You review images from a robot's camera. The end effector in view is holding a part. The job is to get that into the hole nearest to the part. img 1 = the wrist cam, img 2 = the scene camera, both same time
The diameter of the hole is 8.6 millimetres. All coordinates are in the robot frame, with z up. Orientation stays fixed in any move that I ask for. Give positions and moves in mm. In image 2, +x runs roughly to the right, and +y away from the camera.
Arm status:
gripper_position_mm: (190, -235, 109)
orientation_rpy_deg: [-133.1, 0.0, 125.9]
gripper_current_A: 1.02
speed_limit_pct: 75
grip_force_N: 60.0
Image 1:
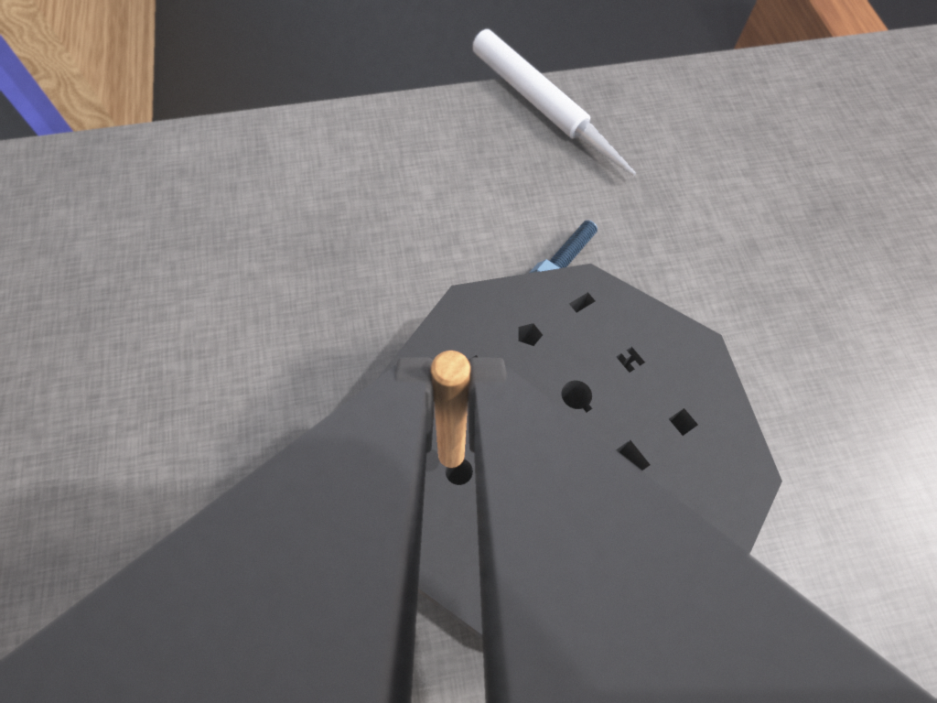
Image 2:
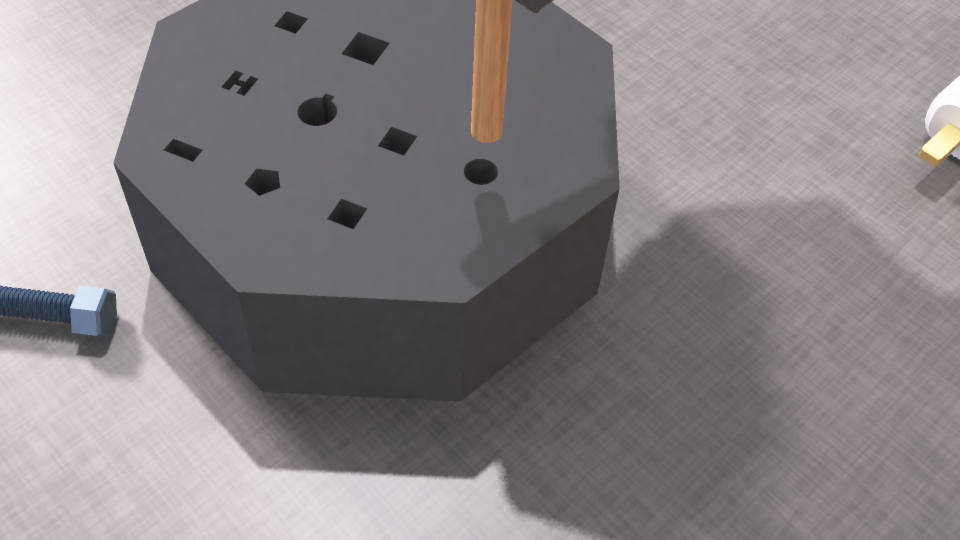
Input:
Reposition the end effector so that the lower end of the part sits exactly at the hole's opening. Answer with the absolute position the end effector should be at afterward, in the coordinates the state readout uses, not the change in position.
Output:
(189, -233, 93)
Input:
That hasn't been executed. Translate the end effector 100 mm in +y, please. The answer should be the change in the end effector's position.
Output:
(0, 100, 0)
